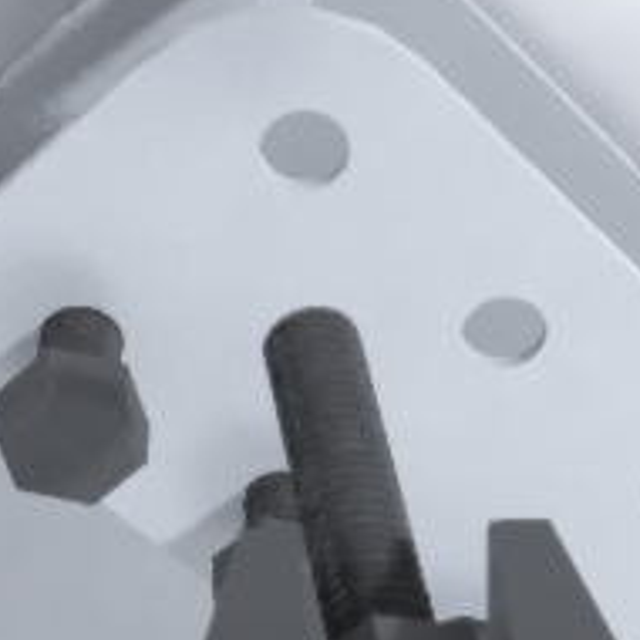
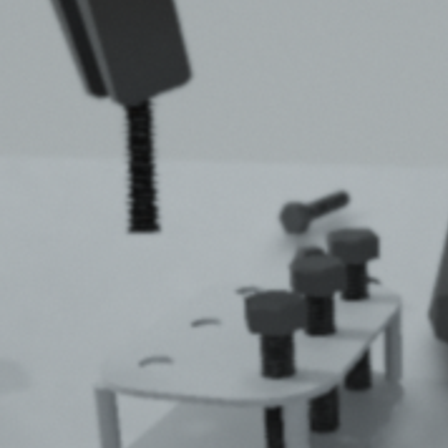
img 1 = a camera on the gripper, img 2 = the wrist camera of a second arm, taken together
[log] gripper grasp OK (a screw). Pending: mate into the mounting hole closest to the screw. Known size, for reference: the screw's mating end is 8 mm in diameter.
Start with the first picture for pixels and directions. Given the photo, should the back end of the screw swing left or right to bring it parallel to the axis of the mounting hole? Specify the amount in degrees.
8° left

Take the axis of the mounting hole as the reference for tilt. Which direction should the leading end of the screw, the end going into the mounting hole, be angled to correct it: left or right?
right

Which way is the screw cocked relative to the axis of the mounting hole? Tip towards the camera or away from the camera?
towards

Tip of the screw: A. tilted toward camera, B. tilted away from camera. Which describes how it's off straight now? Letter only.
A

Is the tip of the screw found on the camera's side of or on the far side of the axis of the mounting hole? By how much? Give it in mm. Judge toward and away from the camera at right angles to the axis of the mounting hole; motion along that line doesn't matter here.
0.0 mm
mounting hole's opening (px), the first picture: [304, 150]
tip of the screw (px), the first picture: [311, 342]
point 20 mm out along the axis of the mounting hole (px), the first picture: [308, 272]
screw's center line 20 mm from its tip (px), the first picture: [353, 518]
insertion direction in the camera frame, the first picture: [-0.01, -0.64, 0.77]
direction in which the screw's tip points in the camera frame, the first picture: [-0.15, -0.70, 0.69]
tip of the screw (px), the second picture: [144, 232]
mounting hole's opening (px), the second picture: [156, 362]
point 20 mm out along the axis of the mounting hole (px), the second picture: [148, 277]
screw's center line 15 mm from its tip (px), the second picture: [141, 163]
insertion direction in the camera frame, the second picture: [0.04, 0.95, 0.31]
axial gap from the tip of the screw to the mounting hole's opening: 30.1 mm
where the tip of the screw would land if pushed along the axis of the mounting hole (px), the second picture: [156, 362]
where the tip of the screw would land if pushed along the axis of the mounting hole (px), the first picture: [304, 150]

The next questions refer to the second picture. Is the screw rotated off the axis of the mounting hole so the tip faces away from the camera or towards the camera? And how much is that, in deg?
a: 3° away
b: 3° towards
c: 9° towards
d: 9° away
c
